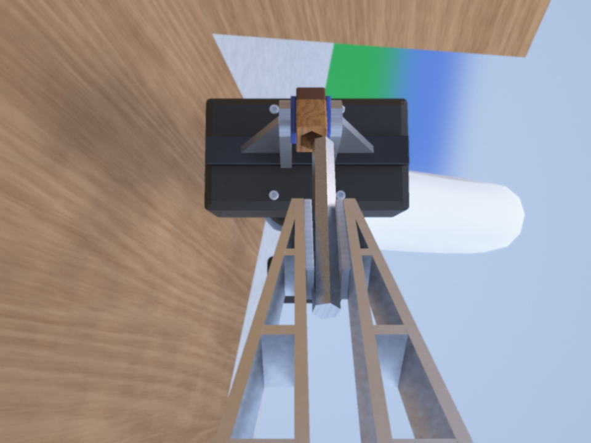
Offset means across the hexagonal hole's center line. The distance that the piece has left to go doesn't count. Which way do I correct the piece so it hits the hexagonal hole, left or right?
left

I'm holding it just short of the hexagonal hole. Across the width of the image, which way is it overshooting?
To the right.

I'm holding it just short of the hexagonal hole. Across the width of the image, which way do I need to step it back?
To the left.

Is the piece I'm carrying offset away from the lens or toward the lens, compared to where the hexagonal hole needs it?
It's offset toward the lens.

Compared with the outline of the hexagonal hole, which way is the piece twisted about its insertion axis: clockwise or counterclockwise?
It's twisted clockwise.

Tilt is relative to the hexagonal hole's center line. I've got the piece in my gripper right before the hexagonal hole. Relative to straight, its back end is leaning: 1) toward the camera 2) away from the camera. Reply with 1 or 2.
1

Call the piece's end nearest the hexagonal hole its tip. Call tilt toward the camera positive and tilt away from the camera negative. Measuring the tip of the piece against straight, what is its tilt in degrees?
-5°

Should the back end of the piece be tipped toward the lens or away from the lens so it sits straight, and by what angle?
Away from the lens, 5°
